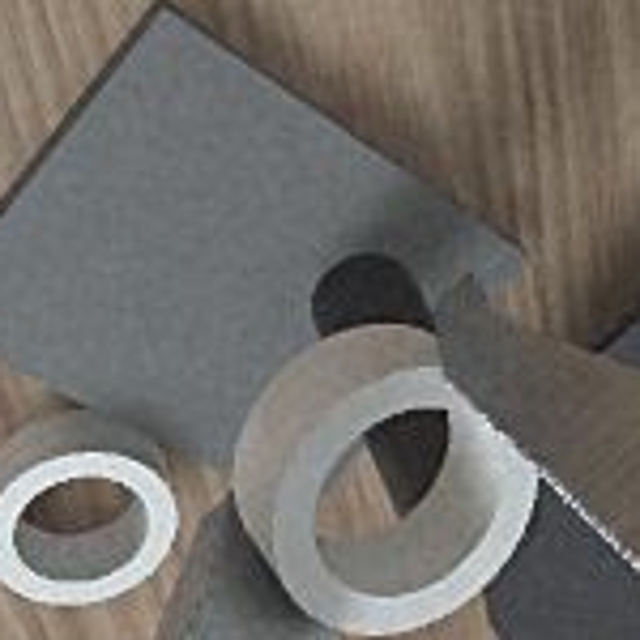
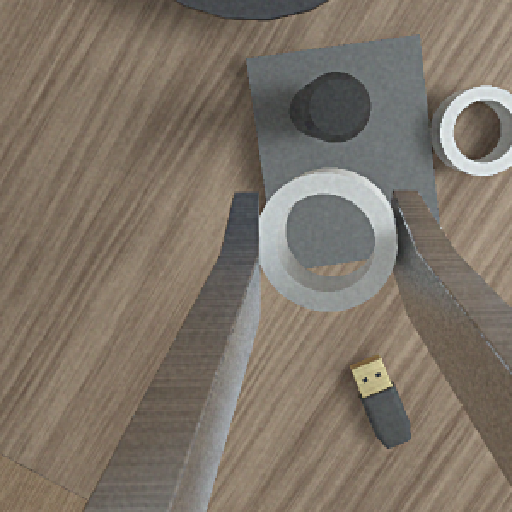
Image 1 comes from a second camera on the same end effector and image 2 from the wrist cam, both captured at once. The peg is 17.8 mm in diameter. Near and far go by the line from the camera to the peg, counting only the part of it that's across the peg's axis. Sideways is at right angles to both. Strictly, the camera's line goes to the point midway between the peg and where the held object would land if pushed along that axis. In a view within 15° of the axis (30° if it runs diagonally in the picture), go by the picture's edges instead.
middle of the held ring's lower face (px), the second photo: [330, 232]
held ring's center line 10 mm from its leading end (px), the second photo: [326, 241]
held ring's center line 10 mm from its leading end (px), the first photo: [401, 493]
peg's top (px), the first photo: [481, 536]

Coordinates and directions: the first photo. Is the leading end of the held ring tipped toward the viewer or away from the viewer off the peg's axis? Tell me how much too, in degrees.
away, 5°

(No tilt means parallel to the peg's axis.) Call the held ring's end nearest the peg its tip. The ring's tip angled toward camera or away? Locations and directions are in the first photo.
away
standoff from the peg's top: 9.0 mm

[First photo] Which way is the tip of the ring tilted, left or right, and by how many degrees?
Left, 12 degrees

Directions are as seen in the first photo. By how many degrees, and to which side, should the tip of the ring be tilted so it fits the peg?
12° to the right
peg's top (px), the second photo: [337, 107]
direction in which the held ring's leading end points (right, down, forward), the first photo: [-0.42, -0.27, 0.87]
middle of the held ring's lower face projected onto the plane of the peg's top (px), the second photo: [326, 225]
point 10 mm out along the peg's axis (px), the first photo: [507, 589]
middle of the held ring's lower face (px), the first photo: [363, 451]
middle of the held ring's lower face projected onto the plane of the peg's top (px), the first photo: [343, 405]
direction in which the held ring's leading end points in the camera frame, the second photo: [0.20, -0.12, 0.97]

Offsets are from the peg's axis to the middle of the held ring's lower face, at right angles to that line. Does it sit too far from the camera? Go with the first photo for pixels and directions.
No.

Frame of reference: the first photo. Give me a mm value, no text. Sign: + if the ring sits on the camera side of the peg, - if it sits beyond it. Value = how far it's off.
28.7

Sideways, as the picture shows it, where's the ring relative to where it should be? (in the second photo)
Too far left
